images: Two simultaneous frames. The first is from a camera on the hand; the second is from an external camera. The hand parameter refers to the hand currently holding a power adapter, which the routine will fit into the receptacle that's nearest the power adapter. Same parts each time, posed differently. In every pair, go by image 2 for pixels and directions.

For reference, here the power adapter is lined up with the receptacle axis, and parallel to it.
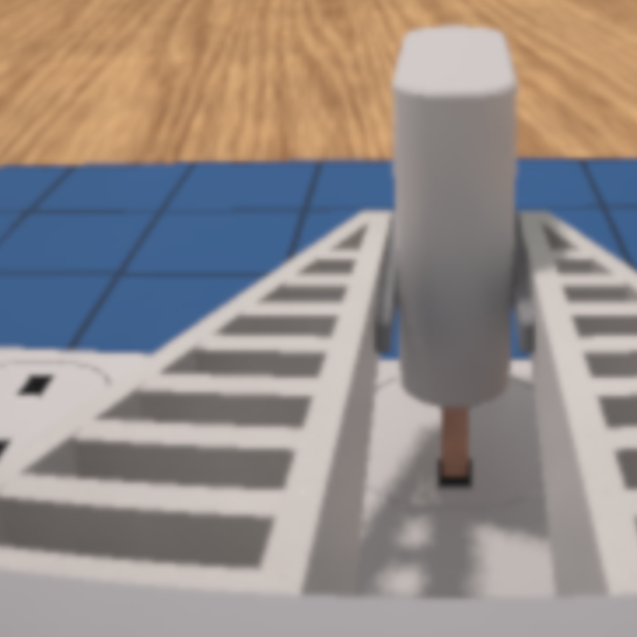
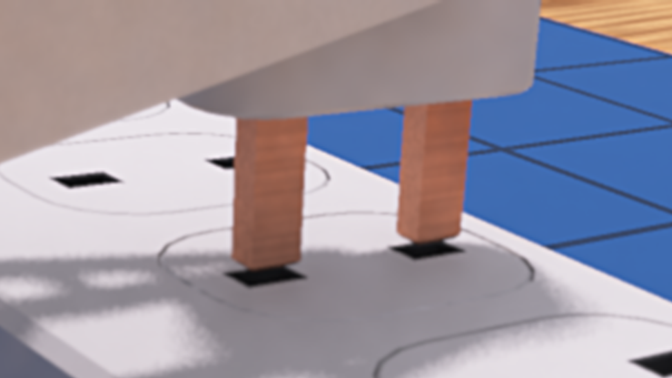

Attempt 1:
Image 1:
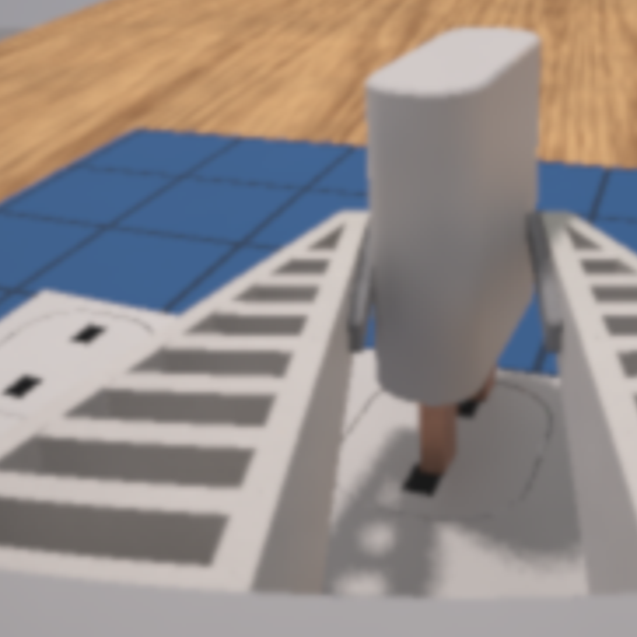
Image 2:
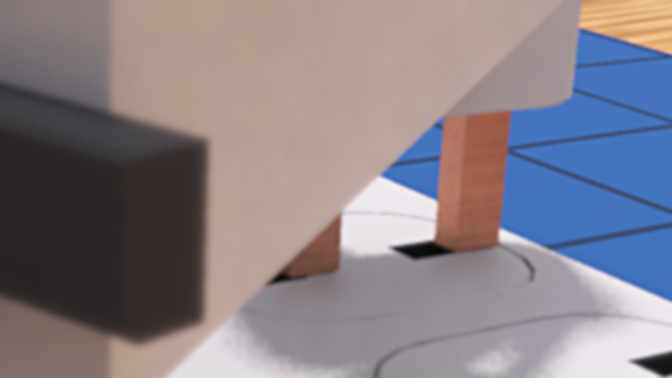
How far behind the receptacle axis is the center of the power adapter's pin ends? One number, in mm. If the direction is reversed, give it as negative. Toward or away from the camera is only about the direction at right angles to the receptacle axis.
1.5
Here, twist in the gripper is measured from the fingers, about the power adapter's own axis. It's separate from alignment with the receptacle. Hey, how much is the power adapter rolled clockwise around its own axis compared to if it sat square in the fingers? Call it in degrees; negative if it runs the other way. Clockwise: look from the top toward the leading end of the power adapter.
18
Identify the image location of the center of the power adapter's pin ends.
[387, 259]

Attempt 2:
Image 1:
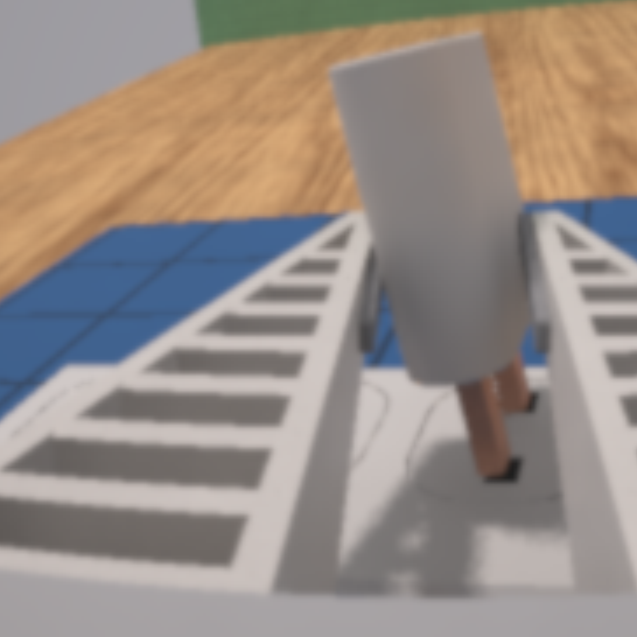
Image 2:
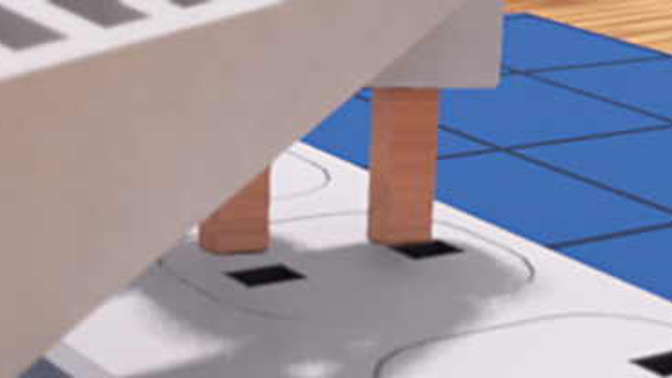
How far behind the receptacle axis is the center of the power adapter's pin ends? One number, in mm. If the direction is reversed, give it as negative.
-2.1
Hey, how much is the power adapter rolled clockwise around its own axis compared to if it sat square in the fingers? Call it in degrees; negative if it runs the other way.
12
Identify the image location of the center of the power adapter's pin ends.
[318, 247]

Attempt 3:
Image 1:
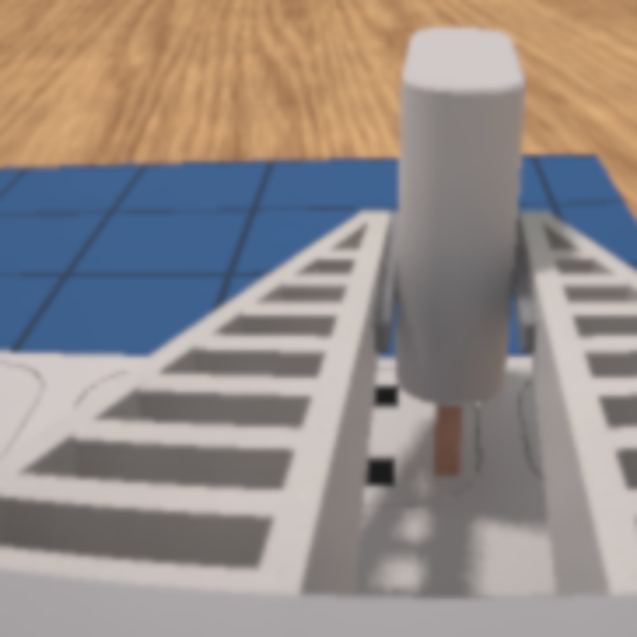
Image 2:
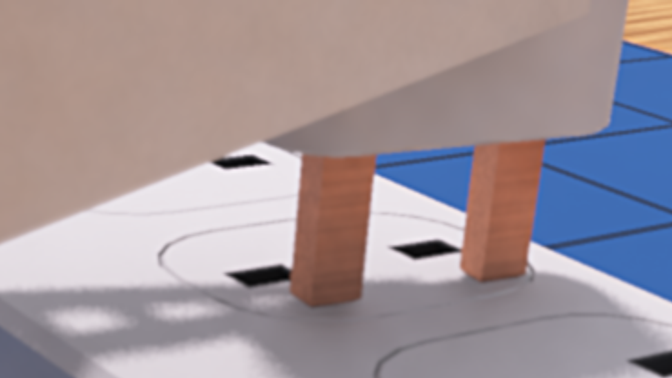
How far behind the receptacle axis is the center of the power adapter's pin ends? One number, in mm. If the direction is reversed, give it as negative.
-8.4
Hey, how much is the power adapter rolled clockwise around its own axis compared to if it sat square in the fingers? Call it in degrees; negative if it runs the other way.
0
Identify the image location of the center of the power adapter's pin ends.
[411, 287]

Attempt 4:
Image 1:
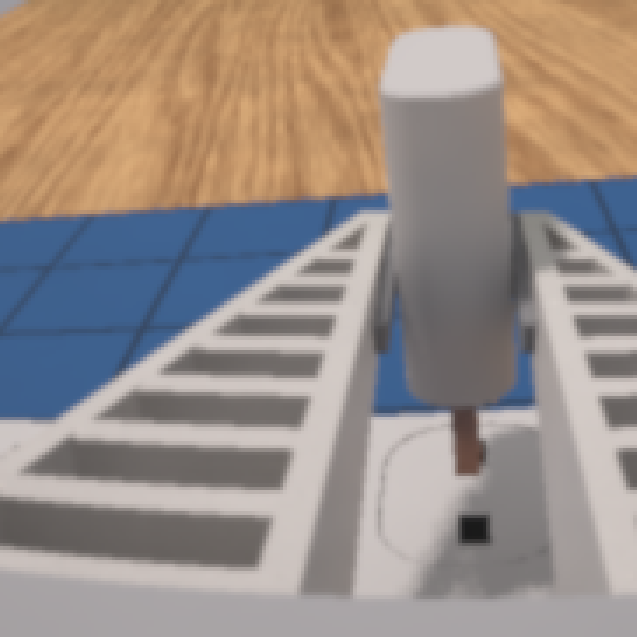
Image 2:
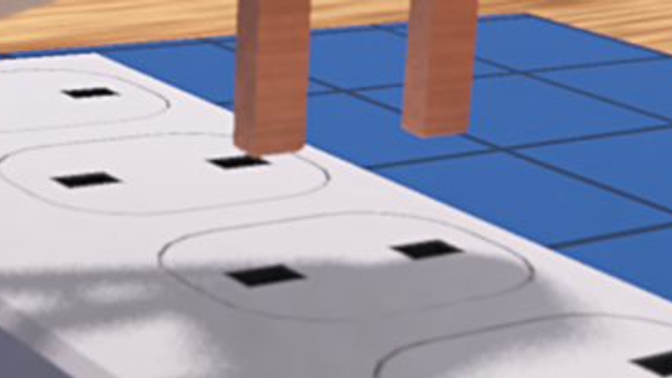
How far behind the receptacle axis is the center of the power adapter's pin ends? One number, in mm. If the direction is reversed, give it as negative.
0.0
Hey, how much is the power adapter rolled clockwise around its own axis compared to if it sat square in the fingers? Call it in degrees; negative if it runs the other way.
0
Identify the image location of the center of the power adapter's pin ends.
[354, 141]
